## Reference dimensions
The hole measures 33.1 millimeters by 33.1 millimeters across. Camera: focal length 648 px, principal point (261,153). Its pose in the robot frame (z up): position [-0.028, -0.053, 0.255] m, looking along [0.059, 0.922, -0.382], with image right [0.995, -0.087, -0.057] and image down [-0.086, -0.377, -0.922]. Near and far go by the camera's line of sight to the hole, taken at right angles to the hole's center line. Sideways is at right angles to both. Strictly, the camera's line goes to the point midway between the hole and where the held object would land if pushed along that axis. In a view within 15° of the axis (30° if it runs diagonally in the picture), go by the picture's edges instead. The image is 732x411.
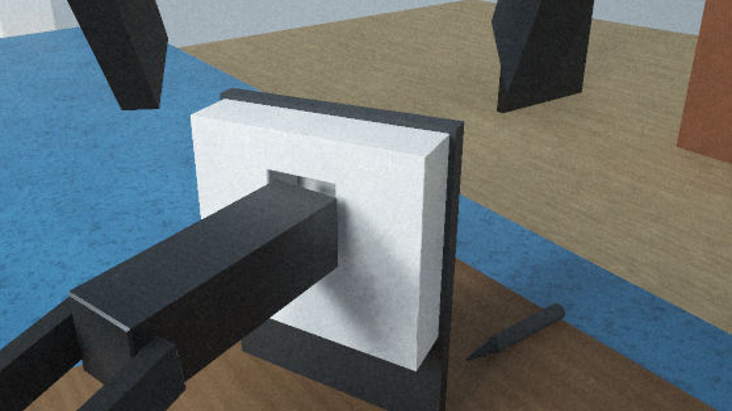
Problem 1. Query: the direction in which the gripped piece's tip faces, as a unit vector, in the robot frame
[0.72, 0.69, 0.00]
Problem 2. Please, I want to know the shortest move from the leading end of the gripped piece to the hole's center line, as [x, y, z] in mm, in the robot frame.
[-4.1, 3.3, 1.6]
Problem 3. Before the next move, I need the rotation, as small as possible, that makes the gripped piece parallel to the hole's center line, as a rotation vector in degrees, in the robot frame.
[0, 0, 8]
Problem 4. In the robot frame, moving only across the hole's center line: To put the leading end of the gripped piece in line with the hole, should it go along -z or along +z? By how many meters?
+z, 0.0016 m
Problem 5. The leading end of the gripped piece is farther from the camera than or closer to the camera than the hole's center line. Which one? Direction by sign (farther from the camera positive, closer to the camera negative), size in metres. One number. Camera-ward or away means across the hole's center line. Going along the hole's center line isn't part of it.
-0.0025
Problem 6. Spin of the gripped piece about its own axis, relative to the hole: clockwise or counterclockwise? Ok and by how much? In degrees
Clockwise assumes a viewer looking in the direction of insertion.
0°
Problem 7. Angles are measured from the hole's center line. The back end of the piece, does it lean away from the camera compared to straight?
Yes
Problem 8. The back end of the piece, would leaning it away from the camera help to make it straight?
No
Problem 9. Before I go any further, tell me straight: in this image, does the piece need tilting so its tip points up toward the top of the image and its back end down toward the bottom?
Yes
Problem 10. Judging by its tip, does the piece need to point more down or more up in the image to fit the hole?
up
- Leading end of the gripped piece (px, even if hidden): (307,221)
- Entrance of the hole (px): (301,211)
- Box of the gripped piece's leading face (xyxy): [279, 180, 337, 263]
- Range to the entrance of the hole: 28.3 cm
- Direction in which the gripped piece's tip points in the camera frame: [0.66, -0.32, 0.68]
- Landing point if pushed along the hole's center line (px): (311,218)
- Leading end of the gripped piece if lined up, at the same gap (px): (297,215)
